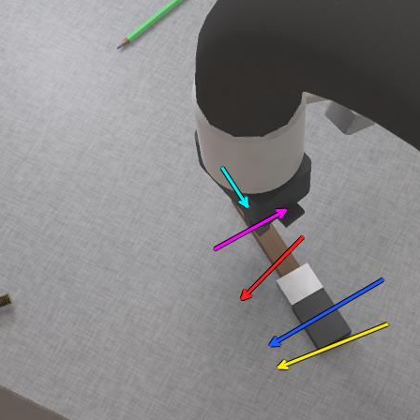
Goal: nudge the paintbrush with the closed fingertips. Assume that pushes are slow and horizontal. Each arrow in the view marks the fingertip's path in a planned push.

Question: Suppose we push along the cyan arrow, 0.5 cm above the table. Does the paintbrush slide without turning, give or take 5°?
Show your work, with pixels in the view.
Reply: The push goes from [222, 168] to [247, 206].
In the view, it goes mostly down.
The center of mass is at [290, 272].
The push's line passes through the center of mass.
Pushing down, through the center of mass, slides it with almost no turn.
Answer: Yes
